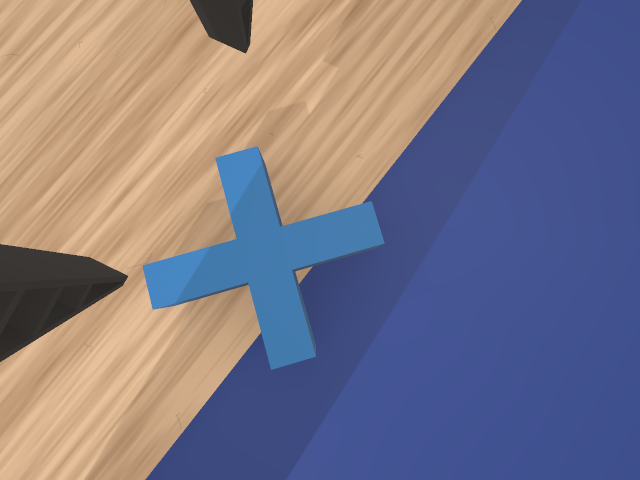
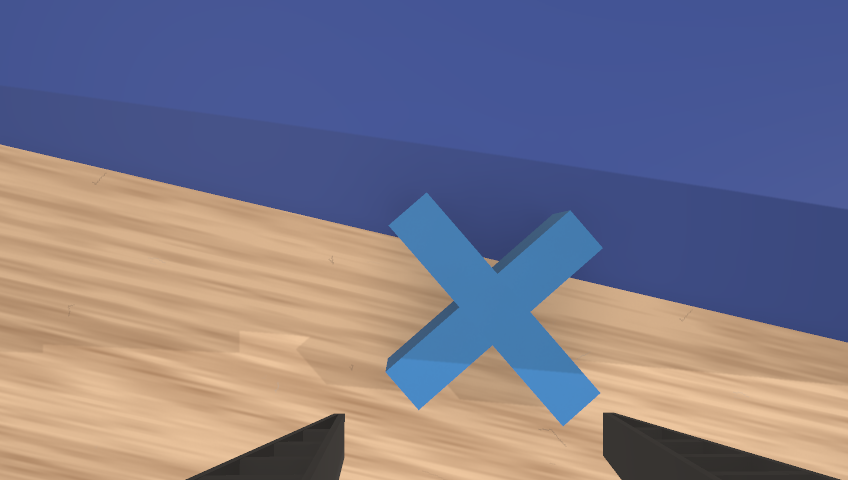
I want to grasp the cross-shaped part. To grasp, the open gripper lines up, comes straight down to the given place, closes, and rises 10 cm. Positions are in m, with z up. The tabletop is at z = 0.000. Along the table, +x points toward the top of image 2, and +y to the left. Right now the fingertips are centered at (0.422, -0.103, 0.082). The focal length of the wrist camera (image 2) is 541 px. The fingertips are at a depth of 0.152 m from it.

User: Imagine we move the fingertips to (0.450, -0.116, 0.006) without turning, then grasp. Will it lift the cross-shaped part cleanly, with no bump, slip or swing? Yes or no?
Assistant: Yes

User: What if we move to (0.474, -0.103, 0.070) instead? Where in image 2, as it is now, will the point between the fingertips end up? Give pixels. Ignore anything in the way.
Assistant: (469, 247)

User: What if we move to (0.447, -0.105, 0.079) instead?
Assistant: (479, 341)

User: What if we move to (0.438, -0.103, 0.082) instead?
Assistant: (474, 377)

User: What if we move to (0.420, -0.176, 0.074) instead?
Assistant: (713, 428)
